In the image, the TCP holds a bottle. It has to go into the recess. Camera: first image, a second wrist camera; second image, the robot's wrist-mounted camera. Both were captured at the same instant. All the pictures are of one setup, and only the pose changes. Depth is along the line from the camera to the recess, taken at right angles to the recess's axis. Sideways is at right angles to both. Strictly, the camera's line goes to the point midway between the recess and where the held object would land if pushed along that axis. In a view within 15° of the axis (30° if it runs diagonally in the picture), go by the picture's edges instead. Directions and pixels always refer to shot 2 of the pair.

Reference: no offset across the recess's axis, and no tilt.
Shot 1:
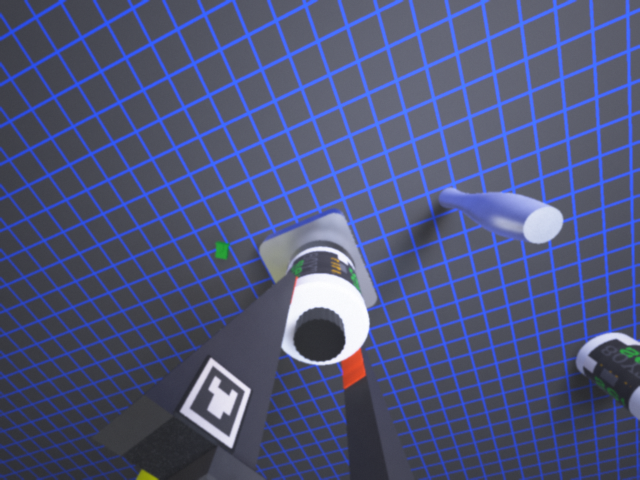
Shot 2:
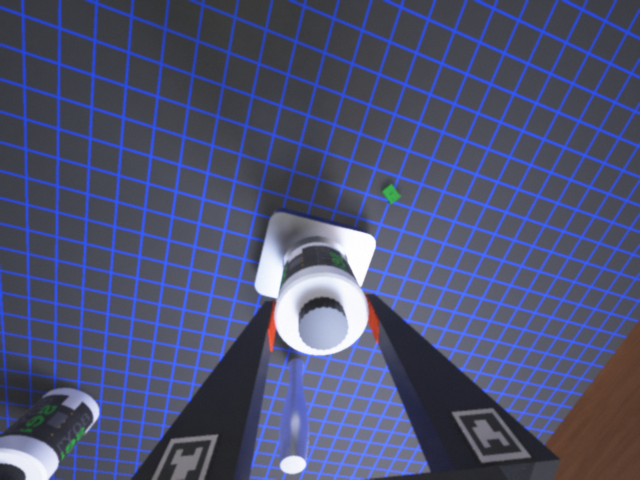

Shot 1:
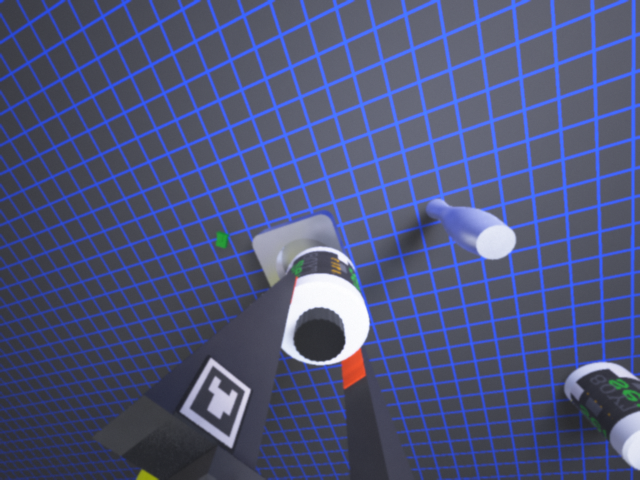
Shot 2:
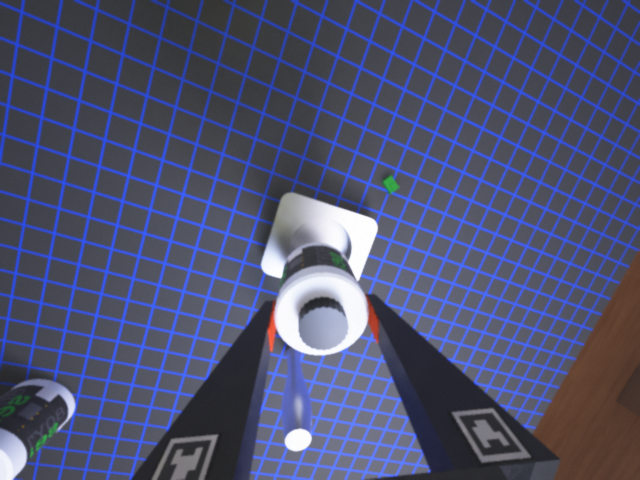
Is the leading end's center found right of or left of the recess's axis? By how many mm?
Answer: left, 13.9 mm

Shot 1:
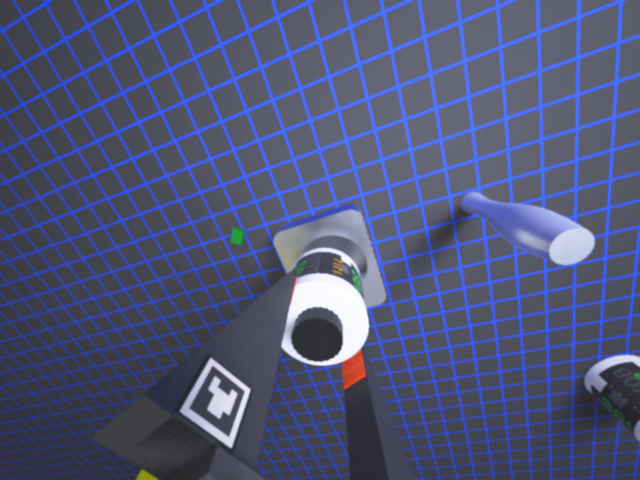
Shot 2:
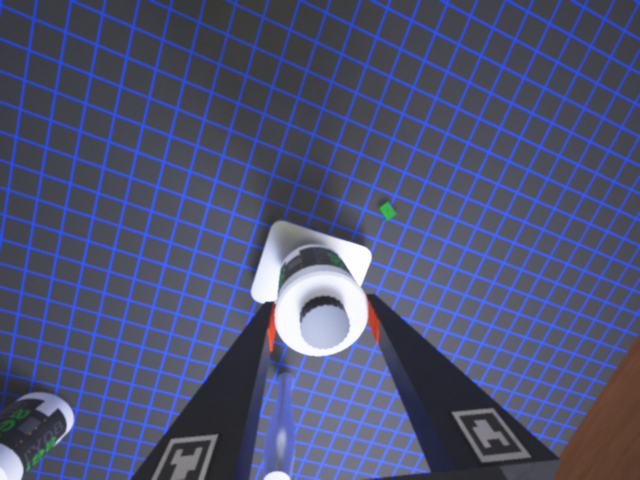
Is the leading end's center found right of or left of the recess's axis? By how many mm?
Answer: right, 1.1 mm

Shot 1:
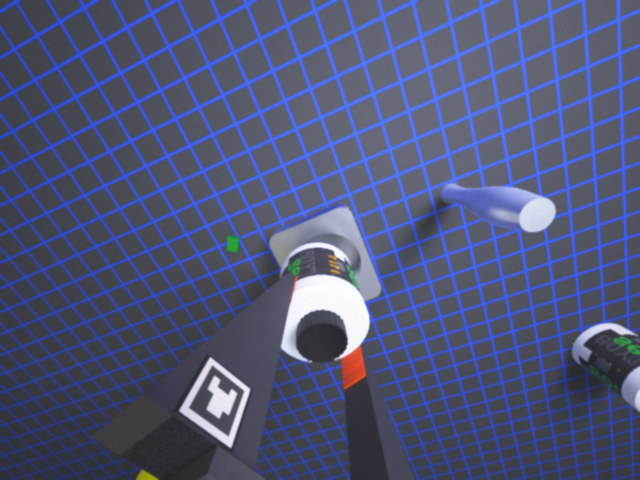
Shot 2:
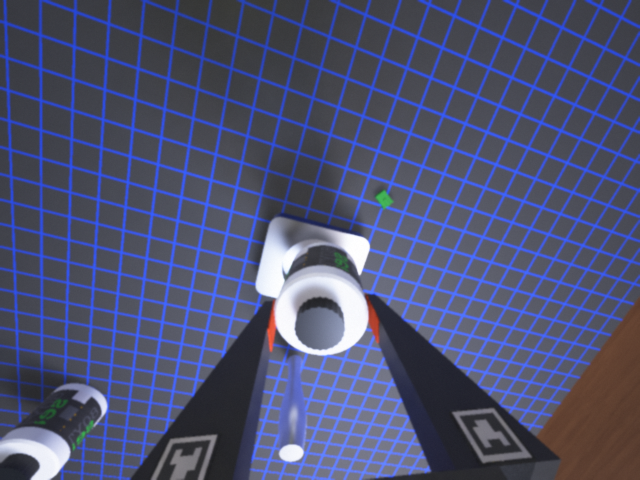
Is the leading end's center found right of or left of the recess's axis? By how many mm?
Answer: right, 9.3 mm

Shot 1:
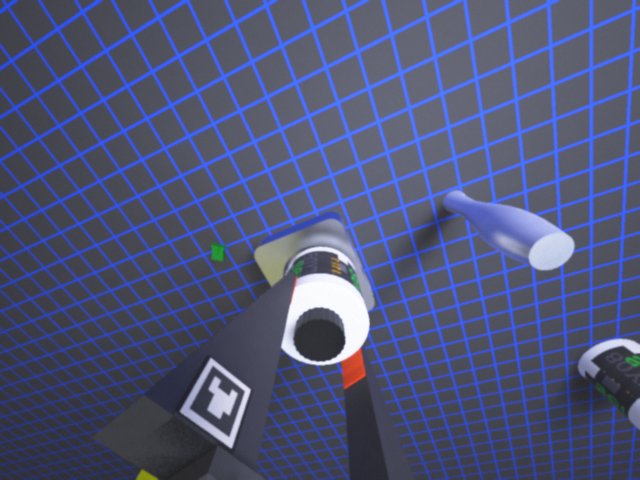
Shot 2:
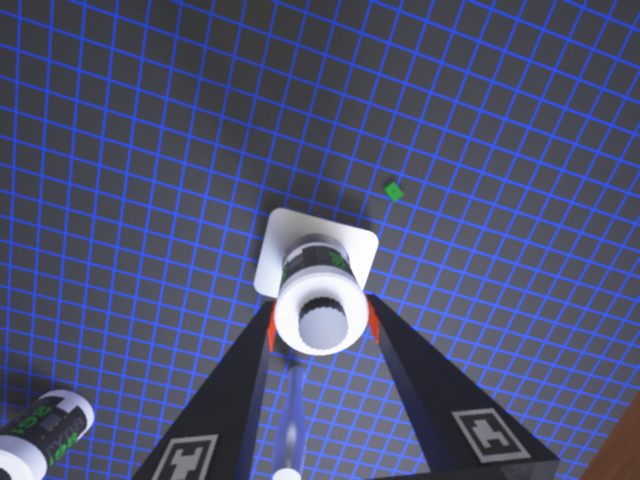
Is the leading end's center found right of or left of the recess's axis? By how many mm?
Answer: right, 0.1 mm
